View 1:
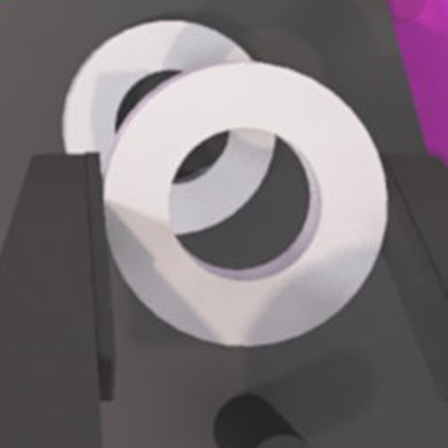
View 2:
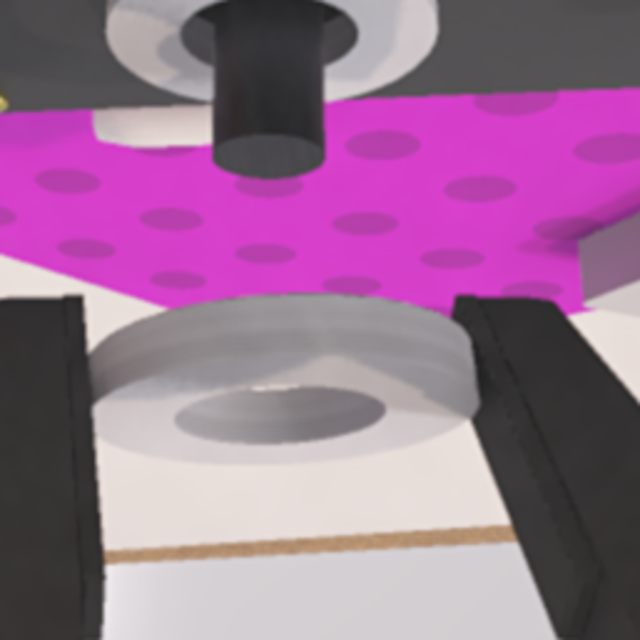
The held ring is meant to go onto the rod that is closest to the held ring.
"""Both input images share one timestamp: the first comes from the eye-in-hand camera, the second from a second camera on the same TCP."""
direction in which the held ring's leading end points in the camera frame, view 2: [0.00, -0.88, 0.47]
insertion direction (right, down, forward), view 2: [0.08, -0.91, 0.42]
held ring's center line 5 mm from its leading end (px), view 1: (244, 203)
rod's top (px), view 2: (268, 157)
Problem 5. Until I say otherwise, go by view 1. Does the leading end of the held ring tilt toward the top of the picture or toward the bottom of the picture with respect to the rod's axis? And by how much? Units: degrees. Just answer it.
up, 3.1°
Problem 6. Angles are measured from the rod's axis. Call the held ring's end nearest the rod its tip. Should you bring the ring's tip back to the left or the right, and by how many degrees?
The left, 4.6°
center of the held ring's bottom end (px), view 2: (273, 358)
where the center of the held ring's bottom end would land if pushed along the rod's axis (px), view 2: (274, 130)
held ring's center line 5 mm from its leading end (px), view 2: (278, 411)
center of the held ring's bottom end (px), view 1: (236, 196)
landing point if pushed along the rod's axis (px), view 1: (195, 178)
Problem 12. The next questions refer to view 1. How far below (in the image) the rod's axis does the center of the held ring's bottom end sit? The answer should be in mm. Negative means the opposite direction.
7
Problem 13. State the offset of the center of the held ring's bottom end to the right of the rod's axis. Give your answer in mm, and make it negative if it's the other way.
1
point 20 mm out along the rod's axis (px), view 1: (225, 140)
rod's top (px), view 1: (191, 132)
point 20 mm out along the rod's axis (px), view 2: (267, 343)
